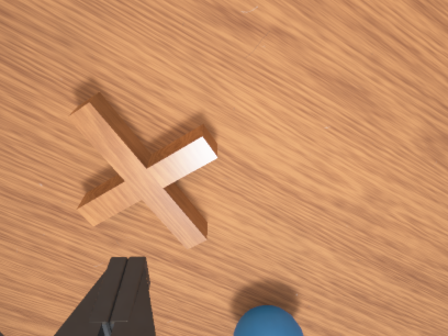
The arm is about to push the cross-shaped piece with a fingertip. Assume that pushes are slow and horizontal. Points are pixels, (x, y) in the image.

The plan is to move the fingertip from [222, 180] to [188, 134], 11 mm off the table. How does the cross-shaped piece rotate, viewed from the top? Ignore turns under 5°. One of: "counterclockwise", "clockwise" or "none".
counterclockwise

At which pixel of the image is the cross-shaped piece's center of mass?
[146, 176]

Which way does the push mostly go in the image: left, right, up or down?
up
